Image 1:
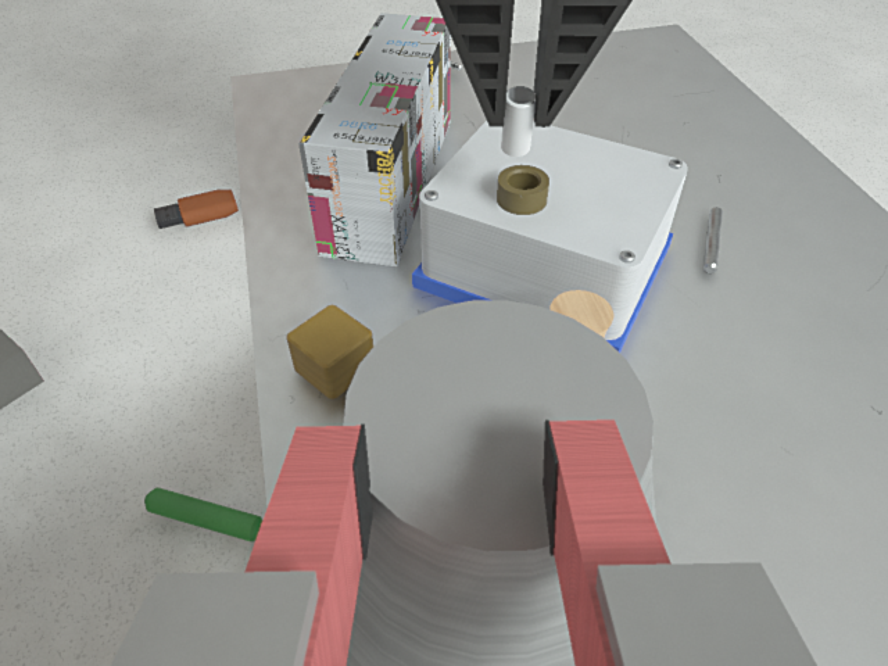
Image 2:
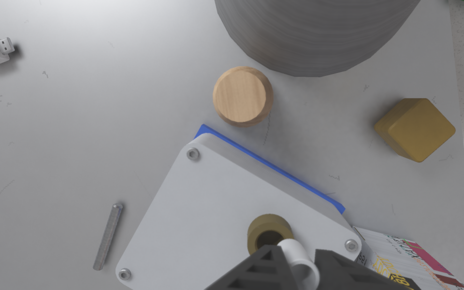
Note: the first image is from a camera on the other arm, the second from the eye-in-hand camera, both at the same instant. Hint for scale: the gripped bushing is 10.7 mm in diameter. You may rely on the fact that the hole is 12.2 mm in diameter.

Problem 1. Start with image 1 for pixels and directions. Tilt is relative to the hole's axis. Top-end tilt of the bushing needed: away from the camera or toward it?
The top end needs tilting 12° away from the camera.
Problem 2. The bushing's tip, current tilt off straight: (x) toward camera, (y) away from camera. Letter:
y
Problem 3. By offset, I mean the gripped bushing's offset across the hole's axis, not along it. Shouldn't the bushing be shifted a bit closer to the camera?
No
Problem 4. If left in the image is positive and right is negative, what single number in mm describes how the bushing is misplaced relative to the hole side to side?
+4 mm
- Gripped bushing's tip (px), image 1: (515,146)
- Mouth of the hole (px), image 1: (523,179)
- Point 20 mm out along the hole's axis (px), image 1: (528,133)
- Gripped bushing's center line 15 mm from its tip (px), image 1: (518,114)
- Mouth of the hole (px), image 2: (271,245)
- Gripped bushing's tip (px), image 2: (289,254)
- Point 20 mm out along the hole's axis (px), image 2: (274,271)
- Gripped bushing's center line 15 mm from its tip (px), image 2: (296,268)
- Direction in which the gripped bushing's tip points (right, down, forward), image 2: [0.04, 0.05, 1.00]
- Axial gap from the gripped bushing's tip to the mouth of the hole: 19 mm
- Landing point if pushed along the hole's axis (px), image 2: (284,231)
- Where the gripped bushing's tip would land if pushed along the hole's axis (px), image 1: (512,189)
